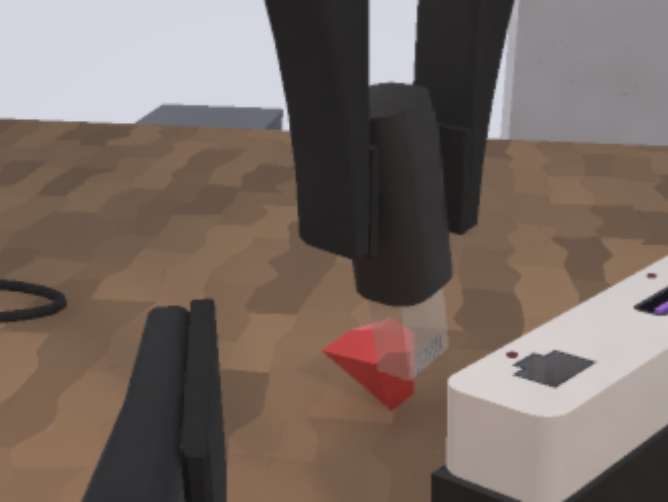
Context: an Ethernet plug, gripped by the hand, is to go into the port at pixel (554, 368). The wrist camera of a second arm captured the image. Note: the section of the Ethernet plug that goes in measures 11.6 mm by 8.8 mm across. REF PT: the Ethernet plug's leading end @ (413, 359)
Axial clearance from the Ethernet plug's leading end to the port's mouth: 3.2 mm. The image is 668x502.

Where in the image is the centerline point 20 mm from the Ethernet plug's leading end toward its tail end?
(401, 256)

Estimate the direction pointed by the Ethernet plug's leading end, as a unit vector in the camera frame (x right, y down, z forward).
[0.16, 0.84, 0.51]

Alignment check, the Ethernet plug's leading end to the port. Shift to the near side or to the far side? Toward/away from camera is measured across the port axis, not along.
far side

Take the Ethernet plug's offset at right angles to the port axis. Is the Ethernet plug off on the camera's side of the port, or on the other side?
the camera's side

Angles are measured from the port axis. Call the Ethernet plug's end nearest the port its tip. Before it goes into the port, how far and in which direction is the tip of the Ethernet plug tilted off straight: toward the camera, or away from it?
9.3° away from the camera

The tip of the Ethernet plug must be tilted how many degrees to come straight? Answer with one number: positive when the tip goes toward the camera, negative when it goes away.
+9.3°

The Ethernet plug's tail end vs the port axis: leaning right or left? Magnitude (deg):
5.4 degrees left

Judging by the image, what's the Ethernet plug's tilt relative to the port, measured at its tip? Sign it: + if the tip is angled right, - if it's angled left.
5.4°
